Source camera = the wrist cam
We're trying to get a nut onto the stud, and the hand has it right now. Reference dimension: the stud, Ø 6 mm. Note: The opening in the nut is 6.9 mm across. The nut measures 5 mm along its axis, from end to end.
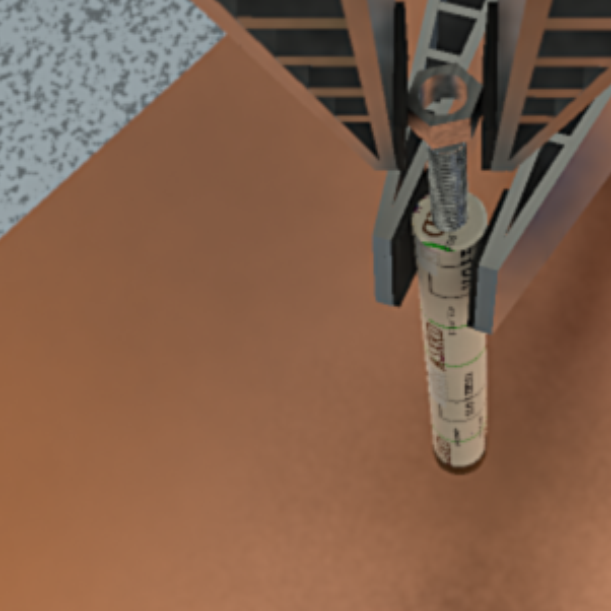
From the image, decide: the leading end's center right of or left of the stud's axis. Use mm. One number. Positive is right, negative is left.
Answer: +0.1

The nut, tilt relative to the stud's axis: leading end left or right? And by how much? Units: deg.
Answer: Right, 3°

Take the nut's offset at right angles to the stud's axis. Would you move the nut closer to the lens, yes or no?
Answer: Yes

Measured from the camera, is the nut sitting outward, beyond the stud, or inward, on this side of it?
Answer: Outward
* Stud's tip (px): [446, 136]
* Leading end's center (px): [446, 118]
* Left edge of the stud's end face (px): [425, 137]
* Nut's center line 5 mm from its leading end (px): [443, 94]
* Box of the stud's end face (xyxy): [425, 120, 466, 153]
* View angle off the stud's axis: 38°
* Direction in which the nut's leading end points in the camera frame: [0.11, 0.32, 0.94]
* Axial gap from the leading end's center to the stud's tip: 2.9 mm
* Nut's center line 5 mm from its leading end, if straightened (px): [445, 94]
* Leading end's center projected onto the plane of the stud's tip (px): [446, 131]
